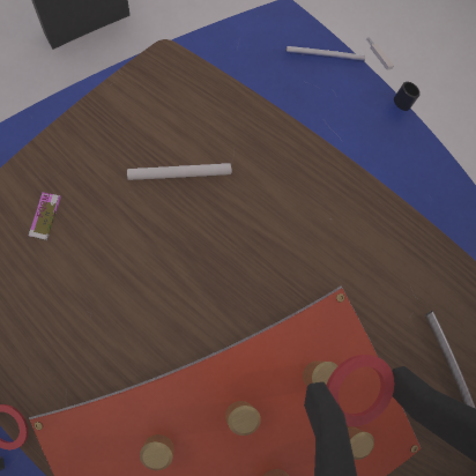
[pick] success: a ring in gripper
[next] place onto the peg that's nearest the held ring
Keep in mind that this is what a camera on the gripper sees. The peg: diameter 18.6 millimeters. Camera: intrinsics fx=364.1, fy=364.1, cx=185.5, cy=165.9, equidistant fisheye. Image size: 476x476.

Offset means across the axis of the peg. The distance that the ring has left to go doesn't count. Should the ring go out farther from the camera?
Yes
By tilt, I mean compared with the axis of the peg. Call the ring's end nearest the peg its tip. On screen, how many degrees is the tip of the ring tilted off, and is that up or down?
7°, up
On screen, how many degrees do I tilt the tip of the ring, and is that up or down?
7°, down
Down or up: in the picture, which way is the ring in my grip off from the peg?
down
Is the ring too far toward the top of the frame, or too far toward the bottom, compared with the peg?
Too far toward the bottom
